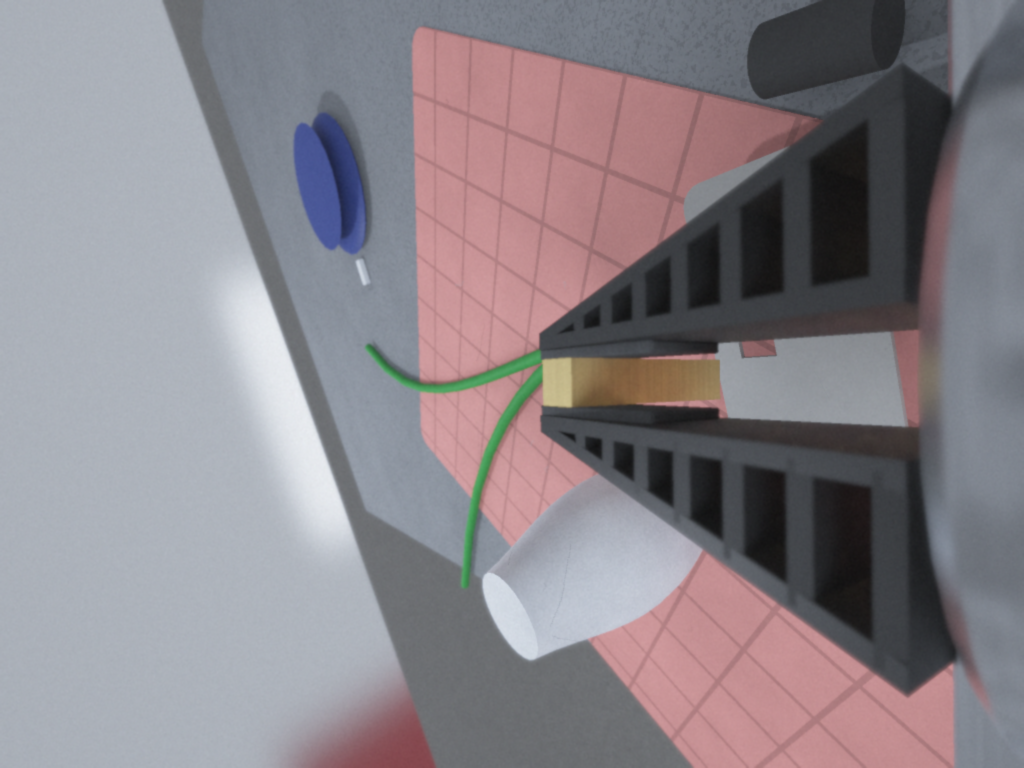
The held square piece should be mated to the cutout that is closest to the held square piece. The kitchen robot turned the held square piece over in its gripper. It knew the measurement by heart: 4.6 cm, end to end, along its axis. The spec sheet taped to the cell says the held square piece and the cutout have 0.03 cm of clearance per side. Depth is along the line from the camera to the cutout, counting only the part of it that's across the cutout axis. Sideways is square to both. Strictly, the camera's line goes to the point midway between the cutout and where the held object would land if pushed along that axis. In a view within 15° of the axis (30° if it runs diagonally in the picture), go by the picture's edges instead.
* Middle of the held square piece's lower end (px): (703, 379)
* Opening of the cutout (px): (755, 339)
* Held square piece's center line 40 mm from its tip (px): (577, 382)
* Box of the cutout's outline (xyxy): [734, 318, 777, 358]
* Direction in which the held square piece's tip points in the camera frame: [0.85, -0.02, 0.52]
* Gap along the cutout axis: 23.0 mm
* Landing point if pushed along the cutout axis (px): (753, 353)
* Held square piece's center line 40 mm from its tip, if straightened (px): (588, 438)
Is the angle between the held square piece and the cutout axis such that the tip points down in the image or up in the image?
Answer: Down
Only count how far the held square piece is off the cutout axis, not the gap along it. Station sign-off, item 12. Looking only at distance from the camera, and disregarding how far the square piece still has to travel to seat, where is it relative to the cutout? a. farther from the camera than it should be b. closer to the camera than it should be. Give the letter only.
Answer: a
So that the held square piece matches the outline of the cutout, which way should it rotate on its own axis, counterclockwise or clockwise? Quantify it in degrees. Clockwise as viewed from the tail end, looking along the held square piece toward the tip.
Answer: Counterclockwise, 0.6°
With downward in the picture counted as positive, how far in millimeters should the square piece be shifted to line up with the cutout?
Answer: -3.3 mm
